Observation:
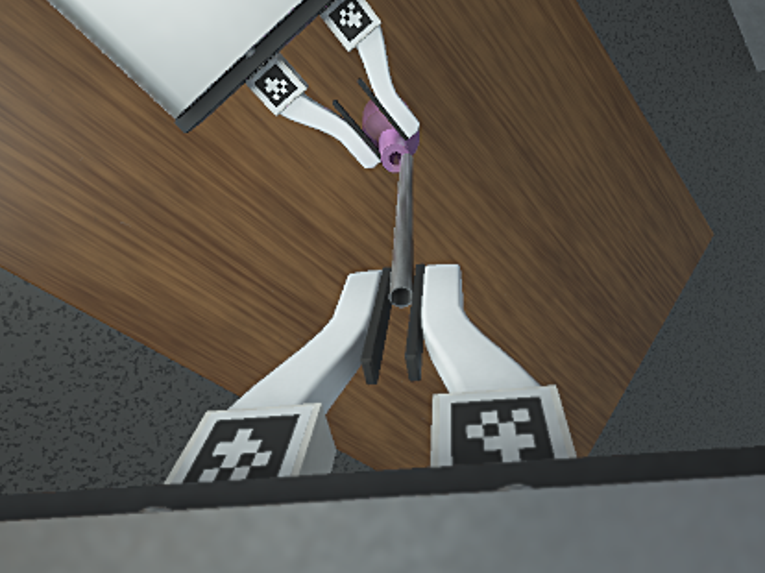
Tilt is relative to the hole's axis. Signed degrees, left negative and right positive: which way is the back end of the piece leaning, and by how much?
-5°

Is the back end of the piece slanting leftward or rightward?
It slants leftward.

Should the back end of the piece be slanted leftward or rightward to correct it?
It should be slanted rightward.

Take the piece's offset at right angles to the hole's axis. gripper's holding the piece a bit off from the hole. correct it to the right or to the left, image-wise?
to the left

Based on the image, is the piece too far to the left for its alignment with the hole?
No
